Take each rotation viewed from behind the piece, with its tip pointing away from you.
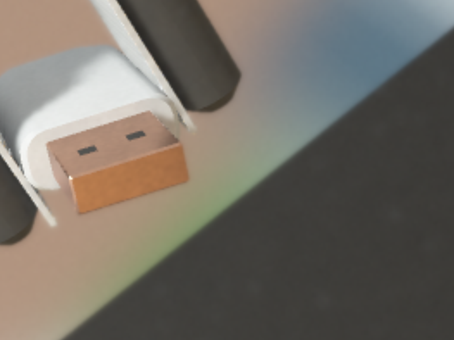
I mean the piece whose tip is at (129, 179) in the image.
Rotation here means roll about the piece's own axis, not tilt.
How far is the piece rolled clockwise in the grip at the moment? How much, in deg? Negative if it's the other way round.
-18
